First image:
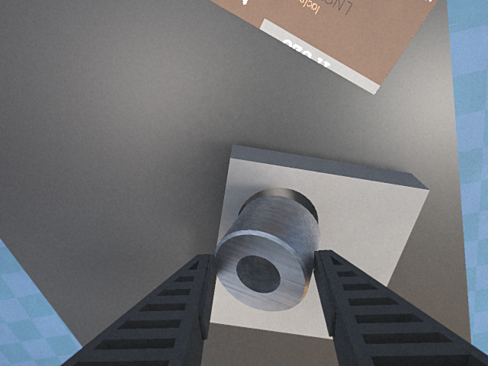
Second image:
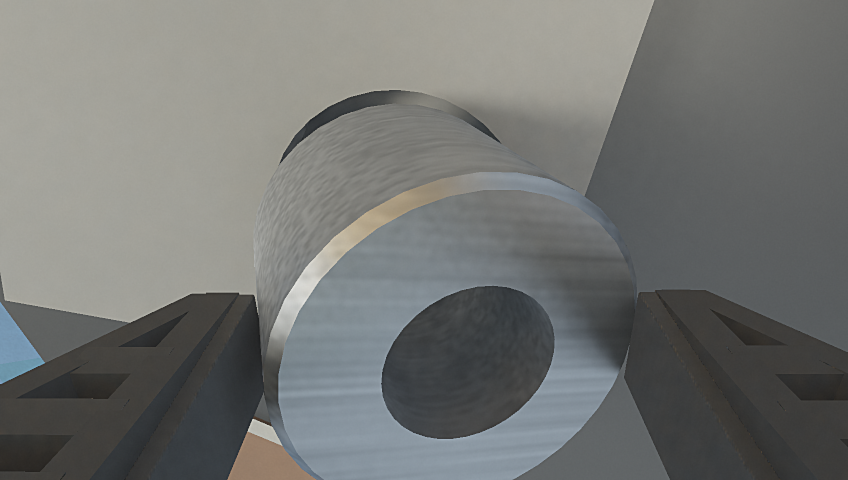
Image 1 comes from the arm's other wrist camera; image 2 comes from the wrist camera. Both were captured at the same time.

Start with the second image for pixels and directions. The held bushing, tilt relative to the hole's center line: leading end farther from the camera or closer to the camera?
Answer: Farther
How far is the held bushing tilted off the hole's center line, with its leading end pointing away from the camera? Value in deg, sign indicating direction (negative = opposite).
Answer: 4
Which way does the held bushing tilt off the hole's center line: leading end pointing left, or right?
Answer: Left
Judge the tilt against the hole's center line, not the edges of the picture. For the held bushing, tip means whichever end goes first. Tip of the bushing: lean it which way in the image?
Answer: Right
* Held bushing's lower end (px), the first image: [278, 232]
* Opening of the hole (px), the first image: [277, 224]
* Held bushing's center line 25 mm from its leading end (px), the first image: [261, 267]
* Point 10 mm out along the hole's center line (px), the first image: [278, 236]
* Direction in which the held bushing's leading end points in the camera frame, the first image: [0.35, -0.41, 0.84]
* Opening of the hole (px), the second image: [396, 217]
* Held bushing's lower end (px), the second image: [393, 239]
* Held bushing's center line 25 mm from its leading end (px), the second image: [454, 339]
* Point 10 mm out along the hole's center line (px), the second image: [391, 246]
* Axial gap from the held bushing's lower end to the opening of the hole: 7.7 mm
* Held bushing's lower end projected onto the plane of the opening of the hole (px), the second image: [397, 217]
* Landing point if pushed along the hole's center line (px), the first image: [277, 224]
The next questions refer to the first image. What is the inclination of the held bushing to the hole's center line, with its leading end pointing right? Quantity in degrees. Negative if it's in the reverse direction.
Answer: 19
